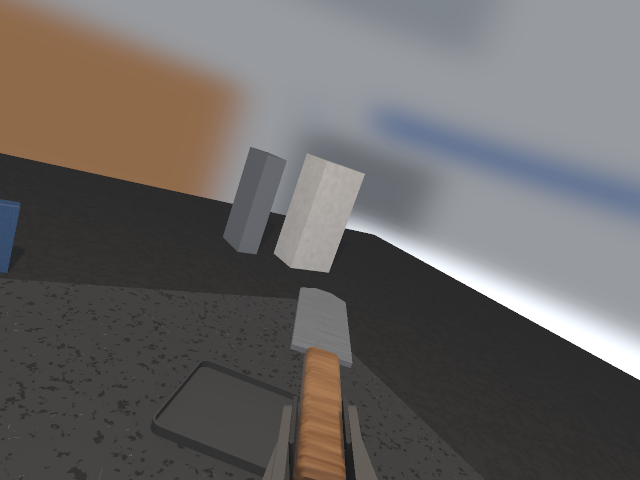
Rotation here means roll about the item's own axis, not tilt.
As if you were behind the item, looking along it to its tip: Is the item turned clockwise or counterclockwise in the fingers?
clockwise
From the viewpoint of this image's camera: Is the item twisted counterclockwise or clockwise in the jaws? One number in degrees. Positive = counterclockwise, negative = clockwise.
-19
